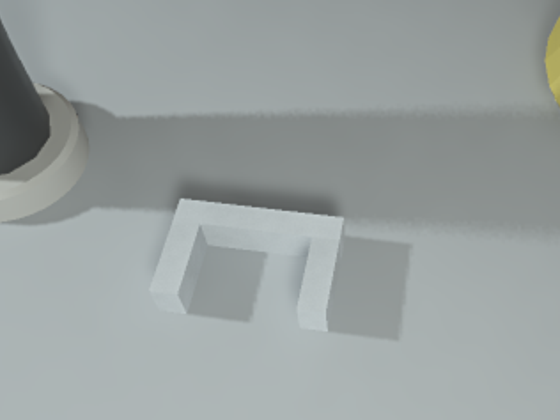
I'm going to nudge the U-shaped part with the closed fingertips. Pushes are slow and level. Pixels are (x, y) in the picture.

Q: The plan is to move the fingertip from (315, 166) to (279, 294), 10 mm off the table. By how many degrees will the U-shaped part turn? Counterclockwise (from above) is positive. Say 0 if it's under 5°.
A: -45

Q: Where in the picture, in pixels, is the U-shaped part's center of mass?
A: (255, 252)

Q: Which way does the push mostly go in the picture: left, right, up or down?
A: down
